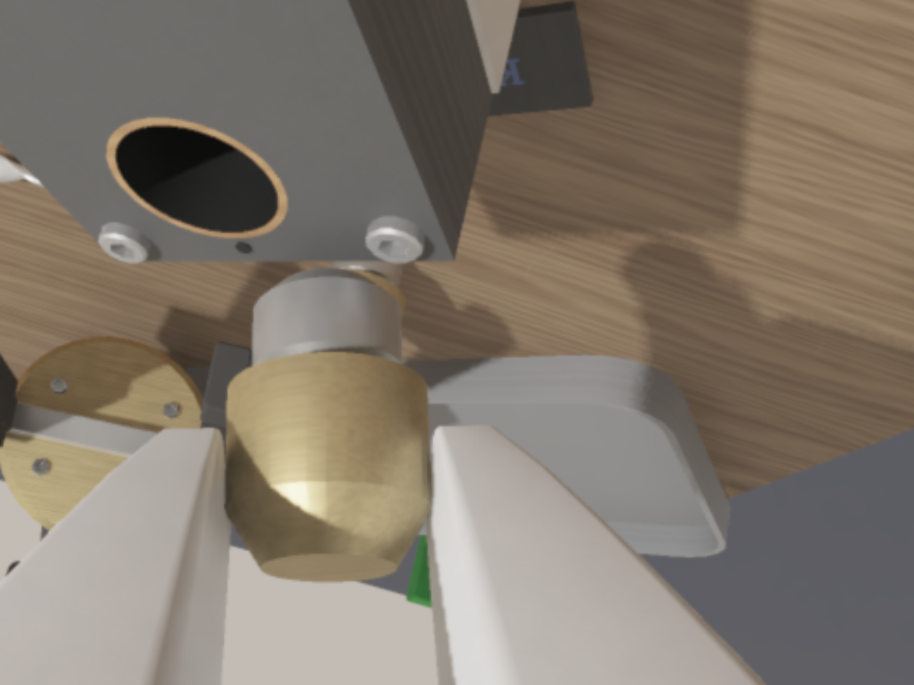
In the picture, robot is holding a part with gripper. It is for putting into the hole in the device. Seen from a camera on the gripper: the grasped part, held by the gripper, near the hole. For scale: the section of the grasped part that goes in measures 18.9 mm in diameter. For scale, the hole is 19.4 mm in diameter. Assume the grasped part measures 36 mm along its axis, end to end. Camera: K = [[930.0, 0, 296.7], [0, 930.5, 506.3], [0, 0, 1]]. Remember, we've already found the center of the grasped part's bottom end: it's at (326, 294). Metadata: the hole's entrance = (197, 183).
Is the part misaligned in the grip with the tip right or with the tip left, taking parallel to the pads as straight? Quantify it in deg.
0°
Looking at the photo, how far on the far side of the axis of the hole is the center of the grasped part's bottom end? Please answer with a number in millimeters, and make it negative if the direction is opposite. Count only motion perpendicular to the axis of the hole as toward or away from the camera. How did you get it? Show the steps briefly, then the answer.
Tip at (326, 294), hole at (197, 183)
Gap along the axis ≈ 1.8 mm
Pushed straight in, it lands at (329, 282)
Its miss has a component of 53.0 px farther from the camera
Scale that way ≈ 4.25 px/mm
Offset = 53.0 / 4.25 = 12.5 mm
Answer: 12.5
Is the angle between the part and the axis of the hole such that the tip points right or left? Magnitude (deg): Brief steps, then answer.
Tip at (326, 294)
30 mm back along its center line: (328, 518)
If it were straight, that would be at (267, 511)
The difference has a component of 58.5 px right
At about 8.22 px/mm, that's 58.5 / 8.22 = 7.1 mm
Its rear end leans asin(7.1 / 30) = 14° that way, so its tip points left
Answer: 14° left
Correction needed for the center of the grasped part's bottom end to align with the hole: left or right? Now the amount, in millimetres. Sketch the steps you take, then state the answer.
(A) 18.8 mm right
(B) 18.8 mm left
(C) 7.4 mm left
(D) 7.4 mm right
Tip at (326, 294), hole at (197, 183)
Gap along the axis ≈ 1.8 mm
Pushed straight in, it lands at (329, 282)
Its miss has a component of 154.7 px right
Scale that way ≈ 8.23 px/mm
Offset = 154.7 / 8.23 = 18.8 mm
Answer: B
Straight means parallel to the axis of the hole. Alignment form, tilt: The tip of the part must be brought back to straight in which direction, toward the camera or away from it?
The tip must be brought back 3° toward the camera.
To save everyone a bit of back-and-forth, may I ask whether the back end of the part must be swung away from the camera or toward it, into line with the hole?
Away
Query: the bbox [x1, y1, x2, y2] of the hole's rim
[115, 124, 278, 232]
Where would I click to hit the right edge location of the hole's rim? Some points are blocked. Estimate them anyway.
(277, 209)
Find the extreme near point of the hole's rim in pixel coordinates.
(204, 132)
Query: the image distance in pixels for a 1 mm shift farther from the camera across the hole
4.9
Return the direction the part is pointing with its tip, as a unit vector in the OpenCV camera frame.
[0.00, -0.96, 0.27]
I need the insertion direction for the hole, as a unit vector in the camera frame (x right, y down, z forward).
[0.25, -0.93, 0.26]
